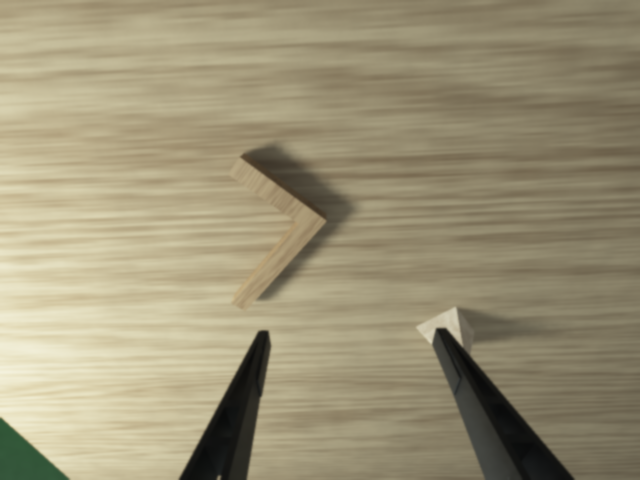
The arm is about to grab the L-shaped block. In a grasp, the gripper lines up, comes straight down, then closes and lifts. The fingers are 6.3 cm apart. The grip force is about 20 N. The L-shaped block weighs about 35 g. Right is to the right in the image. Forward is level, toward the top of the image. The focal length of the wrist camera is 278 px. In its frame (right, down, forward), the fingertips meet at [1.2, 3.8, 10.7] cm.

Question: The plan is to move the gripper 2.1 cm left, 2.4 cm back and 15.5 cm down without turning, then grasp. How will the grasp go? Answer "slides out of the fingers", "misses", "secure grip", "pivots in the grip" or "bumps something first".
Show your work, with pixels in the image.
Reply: Open fingertips: [276, 220] and [345, 219]
Their height above the table: 0.8 cm
Way in: clear.
The fingers overlap it by 0.7 cm from their tips.
Width at the pads: 2.9 cm
Once gripped, the pads press on it about 20° from head-on.
Weight: about 35 g
Center of mass: [274, 239], 3.9 cm horizontally from the middle of where it's gripped
The pads can hold that.
Answer: secure grip
